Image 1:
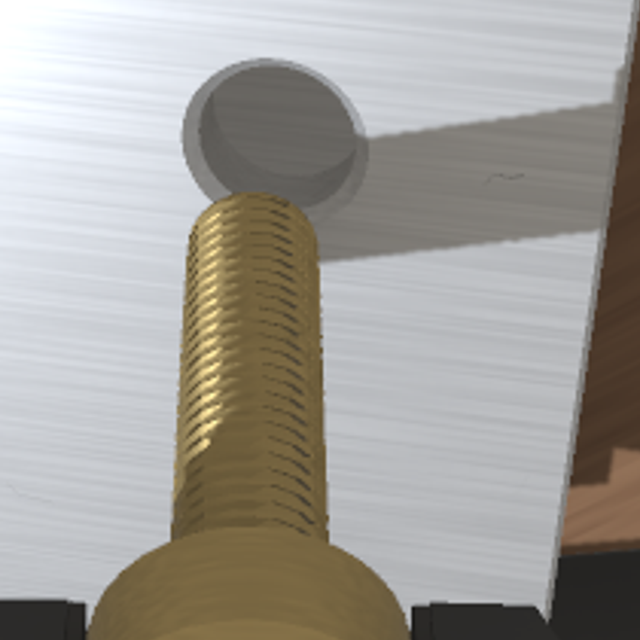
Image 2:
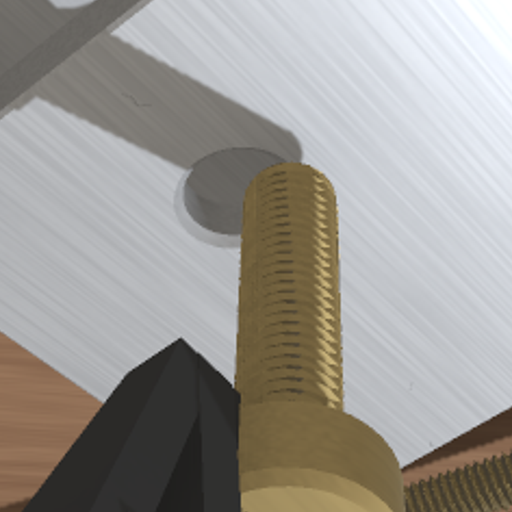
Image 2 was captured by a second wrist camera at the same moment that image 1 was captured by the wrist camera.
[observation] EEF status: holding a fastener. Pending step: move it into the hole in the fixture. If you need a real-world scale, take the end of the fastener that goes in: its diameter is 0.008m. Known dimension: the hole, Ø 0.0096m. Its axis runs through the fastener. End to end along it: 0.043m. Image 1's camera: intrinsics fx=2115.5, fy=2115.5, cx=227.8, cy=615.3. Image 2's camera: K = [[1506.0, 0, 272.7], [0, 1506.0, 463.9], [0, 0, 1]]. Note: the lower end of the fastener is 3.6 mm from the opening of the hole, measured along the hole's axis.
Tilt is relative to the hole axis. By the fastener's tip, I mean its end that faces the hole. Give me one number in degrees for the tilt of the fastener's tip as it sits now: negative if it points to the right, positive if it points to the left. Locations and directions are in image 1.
+10°
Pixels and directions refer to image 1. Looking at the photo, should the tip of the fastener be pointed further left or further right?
It should be pointed further right.
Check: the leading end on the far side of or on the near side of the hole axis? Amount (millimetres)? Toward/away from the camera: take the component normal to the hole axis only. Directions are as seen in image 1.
Far side, 4.7 mm
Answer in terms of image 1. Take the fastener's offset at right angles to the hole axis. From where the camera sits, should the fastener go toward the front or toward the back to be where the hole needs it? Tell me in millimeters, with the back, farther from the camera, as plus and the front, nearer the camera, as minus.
-4.7 mm
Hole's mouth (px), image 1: [274, 146]
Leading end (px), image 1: [252, 246]
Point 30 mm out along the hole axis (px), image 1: [159, 444]
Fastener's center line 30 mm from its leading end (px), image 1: [249, 574]
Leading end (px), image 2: [290, 201]
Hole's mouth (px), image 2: [238, 199]
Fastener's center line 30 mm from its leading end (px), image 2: [288, 434]
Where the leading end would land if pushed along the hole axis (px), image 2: [285, 173]
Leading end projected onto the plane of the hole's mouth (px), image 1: [263, 215]
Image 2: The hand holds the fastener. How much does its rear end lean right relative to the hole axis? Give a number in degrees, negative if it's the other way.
-6
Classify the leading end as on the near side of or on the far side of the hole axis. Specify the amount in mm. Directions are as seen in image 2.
Near side, 2.0 mm
